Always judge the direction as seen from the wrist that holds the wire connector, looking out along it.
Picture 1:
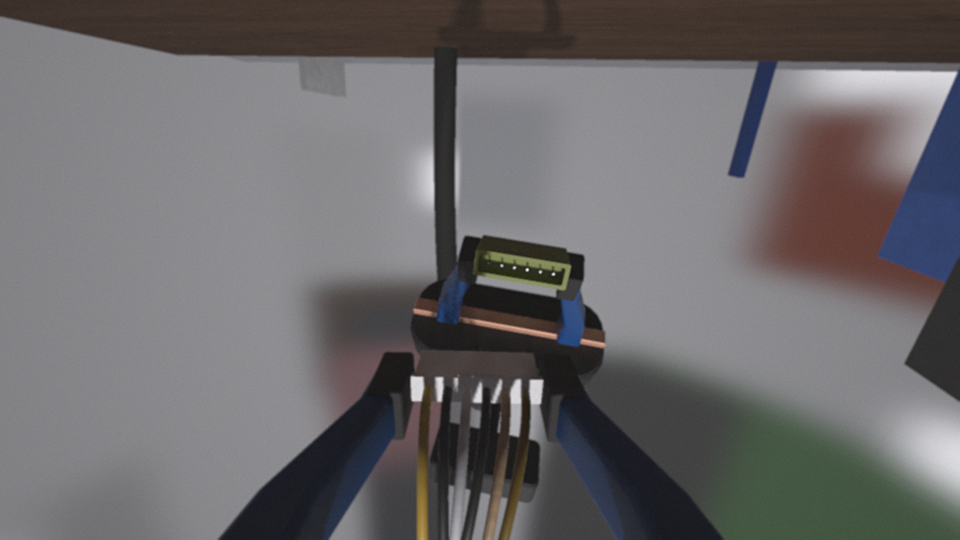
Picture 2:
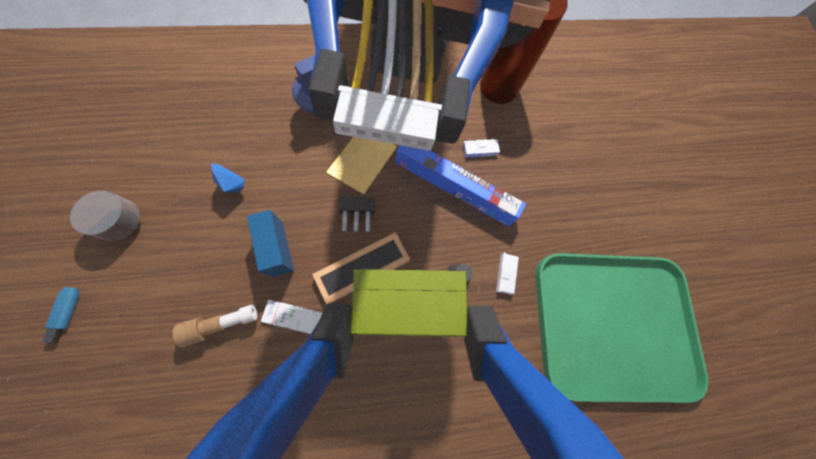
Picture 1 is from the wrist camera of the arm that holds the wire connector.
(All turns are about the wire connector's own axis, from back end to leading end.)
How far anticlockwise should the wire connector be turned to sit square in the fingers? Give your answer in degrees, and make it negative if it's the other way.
1

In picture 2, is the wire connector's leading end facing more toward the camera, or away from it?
toward

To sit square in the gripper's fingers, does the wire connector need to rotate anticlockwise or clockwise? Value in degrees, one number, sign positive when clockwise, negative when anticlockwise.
-1
